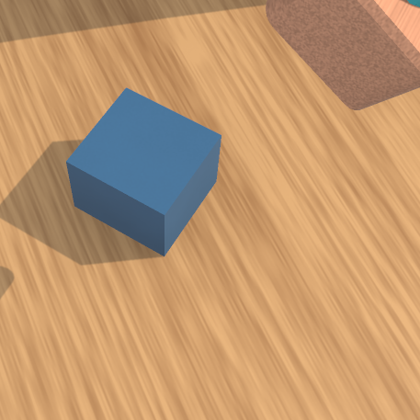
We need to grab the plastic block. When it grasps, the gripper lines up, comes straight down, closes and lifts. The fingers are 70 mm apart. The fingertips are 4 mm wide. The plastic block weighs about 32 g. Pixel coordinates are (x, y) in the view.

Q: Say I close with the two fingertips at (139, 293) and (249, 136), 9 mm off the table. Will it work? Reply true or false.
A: false
